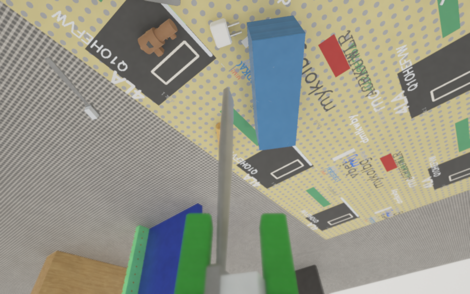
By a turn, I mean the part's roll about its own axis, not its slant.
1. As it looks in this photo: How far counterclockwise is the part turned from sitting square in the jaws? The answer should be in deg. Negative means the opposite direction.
20
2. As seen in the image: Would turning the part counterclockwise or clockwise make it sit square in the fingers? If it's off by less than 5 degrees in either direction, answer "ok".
Clockwise
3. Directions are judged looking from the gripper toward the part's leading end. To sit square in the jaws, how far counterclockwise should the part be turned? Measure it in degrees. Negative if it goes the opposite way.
-20
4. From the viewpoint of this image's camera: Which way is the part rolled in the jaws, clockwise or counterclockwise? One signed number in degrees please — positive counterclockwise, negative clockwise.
20
